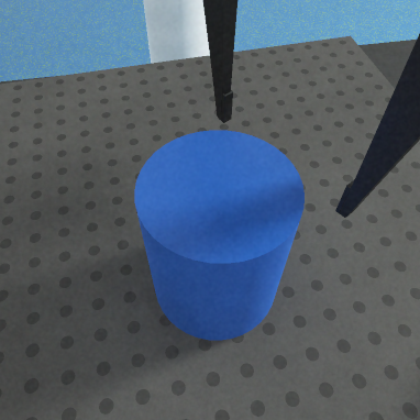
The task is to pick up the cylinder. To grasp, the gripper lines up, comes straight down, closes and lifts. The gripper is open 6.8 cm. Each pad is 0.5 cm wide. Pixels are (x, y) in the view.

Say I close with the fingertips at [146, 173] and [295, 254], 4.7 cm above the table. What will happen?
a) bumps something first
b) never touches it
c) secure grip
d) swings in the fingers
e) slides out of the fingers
c
